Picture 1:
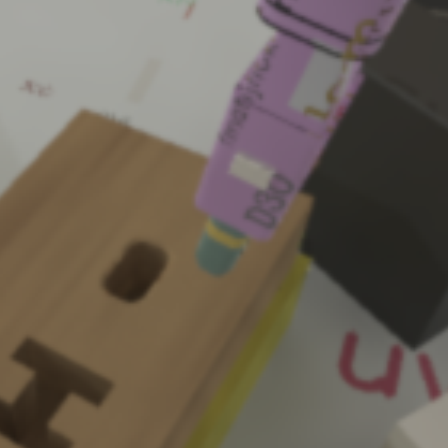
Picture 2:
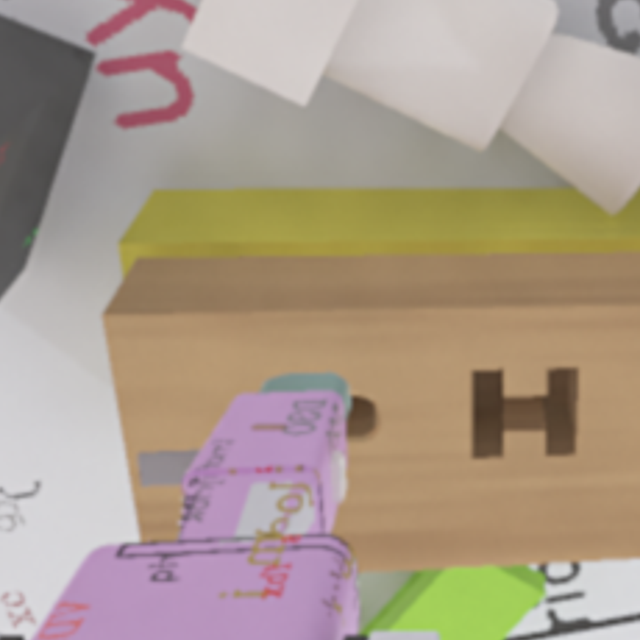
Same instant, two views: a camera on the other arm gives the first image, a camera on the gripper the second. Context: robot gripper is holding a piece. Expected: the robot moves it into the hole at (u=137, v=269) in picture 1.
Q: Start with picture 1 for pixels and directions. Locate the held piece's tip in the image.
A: [219, 253]
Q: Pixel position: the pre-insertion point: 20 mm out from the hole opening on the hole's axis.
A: [143, 180]
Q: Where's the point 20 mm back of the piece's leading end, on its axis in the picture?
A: [263, 158]
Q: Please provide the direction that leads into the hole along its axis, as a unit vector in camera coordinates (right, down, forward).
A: [0.06, 0.64, 0.77]
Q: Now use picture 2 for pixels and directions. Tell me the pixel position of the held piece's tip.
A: [309, 387]
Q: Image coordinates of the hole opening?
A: [331, 419]
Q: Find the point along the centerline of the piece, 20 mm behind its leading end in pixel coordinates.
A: [279, 460]
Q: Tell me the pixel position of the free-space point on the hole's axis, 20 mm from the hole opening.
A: [314, 509]
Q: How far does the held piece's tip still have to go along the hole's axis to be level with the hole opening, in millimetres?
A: 11 mm
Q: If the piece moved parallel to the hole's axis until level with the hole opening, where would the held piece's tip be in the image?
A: [320, 344]
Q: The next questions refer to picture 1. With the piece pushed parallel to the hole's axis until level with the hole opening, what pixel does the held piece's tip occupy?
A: [211, 298]
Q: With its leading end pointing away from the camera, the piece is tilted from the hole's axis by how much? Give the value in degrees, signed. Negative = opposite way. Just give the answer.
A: 2
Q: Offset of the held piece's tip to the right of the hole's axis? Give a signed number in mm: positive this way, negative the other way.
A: 12
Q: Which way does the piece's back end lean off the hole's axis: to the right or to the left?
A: Right
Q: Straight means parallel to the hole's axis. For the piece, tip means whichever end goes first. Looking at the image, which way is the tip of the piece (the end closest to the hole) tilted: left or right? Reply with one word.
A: left
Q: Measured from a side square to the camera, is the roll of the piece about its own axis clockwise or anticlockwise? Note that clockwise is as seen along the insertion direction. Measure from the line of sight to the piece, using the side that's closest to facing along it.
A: Clockwise
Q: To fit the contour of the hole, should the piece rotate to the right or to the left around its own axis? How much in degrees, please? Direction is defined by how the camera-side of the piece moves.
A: Left, 2 degrees
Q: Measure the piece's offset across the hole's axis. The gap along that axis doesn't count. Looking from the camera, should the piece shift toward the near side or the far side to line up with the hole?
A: Far side
